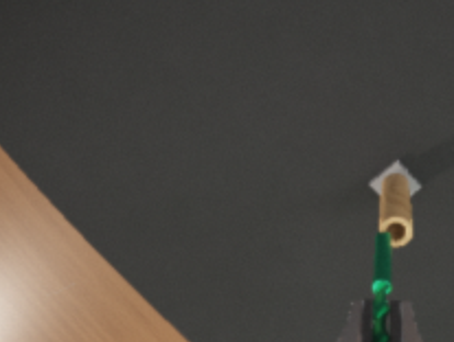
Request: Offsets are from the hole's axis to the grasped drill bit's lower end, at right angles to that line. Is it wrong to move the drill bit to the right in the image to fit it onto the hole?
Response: No
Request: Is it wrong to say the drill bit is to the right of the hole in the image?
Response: Yes
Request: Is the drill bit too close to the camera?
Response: Yes.
